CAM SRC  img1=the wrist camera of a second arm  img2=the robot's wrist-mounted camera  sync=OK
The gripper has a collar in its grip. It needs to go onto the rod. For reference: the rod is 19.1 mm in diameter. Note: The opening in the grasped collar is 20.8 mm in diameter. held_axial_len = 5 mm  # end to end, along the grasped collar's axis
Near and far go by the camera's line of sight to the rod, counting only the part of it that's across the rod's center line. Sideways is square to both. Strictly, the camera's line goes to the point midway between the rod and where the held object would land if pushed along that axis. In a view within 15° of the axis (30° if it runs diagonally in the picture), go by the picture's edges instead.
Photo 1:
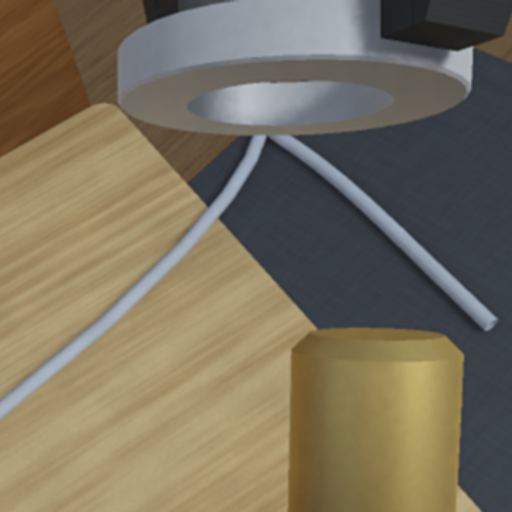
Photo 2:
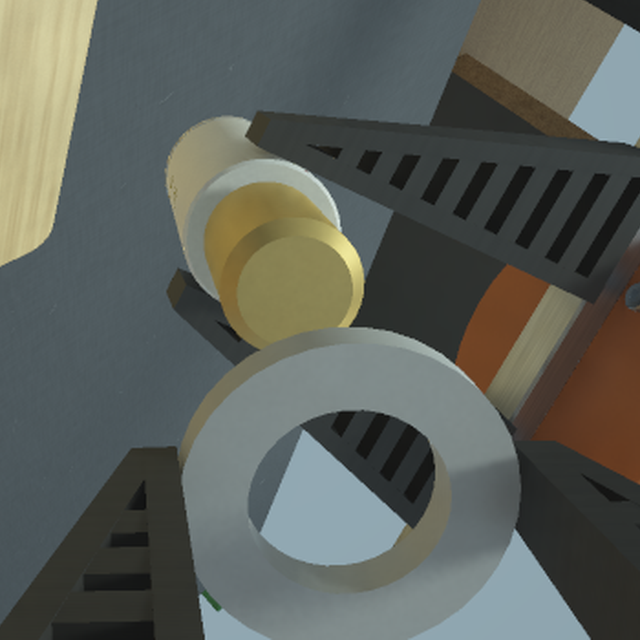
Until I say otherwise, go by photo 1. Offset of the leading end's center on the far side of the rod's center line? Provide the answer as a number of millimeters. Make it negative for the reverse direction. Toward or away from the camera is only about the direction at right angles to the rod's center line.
-8.3
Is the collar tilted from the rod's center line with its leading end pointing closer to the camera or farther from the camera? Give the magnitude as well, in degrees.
0 deg
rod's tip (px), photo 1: (375, 333)
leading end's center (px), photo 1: (287, 106)
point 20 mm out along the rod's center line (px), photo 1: (381, 155)
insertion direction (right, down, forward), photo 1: [0.00, 0.99, 0.12]
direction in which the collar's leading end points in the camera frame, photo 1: [0.00, 0.99, 0.12]
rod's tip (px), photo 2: (294, 292)
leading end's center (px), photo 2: (338, 479)
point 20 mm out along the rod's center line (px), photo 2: (330, 351)
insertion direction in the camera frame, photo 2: [-0.01, -0.22, 0.97]
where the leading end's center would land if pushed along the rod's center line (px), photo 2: (294, 384)
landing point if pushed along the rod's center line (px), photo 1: (283, 339)
